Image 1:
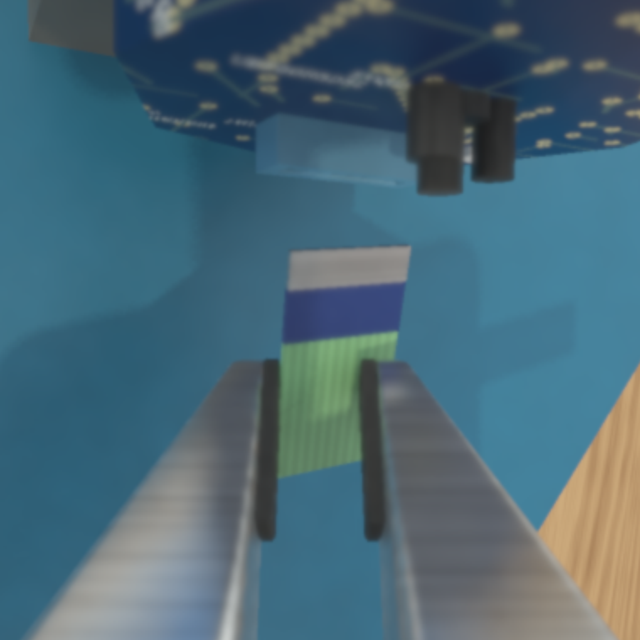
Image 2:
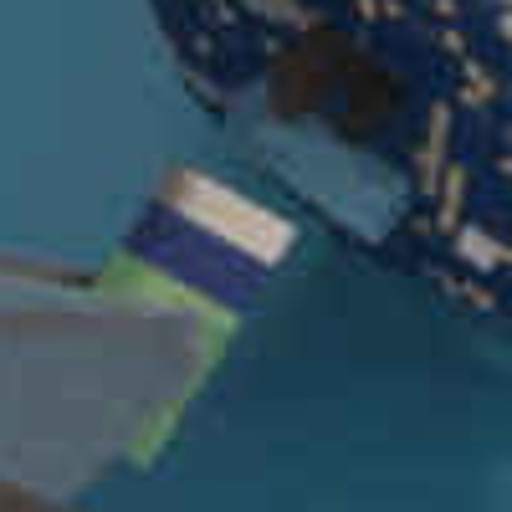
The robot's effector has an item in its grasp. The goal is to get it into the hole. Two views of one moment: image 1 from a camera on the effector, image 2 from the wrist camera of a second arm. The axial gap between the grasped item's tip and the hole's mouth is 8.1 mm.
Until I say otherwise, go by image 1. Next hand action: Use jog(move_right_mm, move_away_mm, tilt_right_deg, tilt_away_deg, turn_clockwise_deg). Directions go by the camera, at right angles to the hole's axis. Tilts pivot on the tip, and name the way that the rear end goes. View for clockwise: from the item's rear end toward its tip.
jog(-0.9, 5.3, 5, -18, 2)
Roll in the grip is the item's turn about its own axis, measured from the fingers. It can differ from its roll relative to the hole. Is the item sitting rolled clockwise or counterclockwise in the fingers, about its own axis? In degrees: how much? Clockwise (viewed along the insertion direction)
26° clockwise
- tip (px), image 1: [352, 247]
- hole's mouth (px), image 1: [344, 177]
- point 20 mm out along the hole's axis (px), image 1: [341, 356]
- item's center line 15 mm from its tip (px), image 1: [338, 377]
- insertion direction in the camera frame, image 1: [0.01, -1.00, -0.05]
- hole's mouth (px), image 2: [301, 177]
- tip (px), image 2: [234, 195]
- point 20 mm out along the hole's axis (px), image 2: [172, 316]
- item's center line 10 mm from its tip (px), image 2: [179, 283]
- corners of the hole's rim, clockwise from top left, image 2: [242, 131], [362, 215], [361, 224], [241, 140]
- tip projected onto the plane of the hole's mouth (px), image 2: [287, 139]
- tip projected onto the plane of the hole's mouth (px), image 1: [353, 168]
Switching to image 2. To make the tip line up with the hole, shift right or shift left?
right
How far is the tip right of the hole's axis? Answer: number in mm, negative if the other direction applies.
-4
